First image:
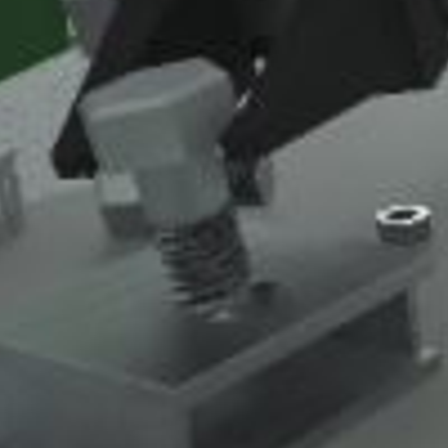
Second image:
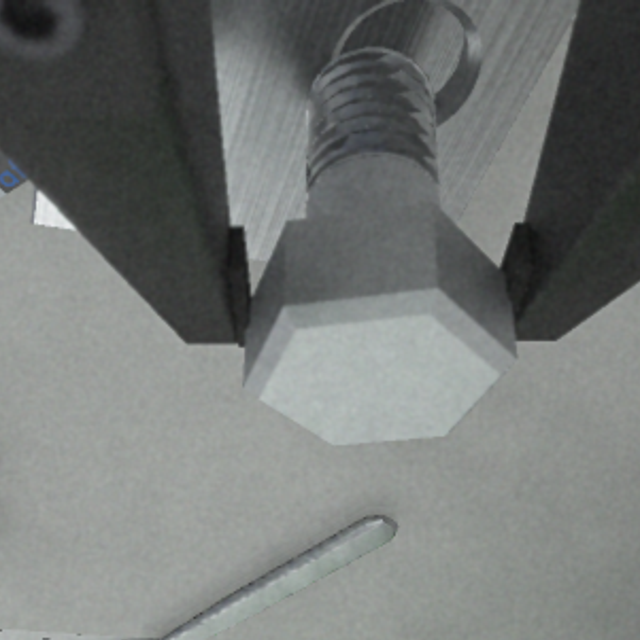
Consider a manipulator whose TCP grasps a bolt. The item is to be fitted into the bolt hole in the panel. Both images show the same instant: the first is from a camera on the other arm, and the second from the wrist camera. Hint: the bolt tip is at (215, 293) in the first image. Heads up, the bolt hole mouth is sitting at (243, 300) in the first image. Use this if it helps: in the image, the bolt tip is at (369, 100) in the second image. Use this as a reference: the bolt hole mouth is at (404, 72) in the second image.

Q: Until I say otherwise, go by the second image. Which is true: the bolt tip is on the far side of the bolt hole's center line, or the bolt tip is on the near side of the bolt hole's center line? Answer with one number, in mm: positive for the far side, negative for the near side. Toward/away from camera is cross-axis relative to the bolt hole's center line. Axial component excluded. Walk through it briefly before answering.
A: The second image: tip at (369, 100), bolt hole at (404, 72)
The first image: tip at (215, 293), bolt hole at (243, 300)
Let g be the gap along the axis, d the offset away from the second image's camera, and s the offset to the right in the second image
s ≈ -5.0 mm
In the second image it looks 1.4 mm out along the axis: 0.57 g + 0.82 d + 0.03 s = 1.4
In the first image it looks 2.1 mm out along the axis: 0.93 g - 0.35 d - 0.06 s = 2.1
Solving: g = 2.1 mm, d = 0.4 mm
Answer: 0.4

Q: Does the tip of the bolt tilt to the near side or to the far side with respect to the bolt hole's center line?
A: near side

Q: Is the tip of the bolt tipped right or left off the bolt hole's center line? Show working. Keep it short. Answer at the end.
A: Tip at (369, 100)
30 mm back along its center line: (374, 287)
If it were straight, that would be at (416, 266)
The difference has a component of 46.7 px left
At about 9.35 px/mm, that's 46.7 / 9.35 = 5.0 mm
Its rear end leans asin(5.0 / 30) = 10° that way, so its tip points right
Answer: right
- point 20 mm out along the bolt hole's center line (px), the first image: (233, 200)
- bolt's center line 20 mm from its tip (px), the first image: (186, 197)
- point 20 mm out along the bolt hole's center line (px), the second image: (437, 175)
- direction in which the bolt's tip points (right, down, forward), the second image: [0.02, -0.89, 0.45]
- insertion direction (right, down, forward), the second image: [-0.12, -0.83, 0.54]
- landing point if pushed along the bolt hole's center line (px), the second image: (367, 90)
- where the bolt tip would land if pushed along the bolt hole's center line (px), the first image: (217, 304)

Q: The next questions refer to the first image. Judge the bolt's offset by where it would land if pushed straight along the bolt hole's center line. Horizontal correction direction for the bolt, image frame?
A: right

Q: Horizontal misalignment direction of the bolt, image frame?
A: left
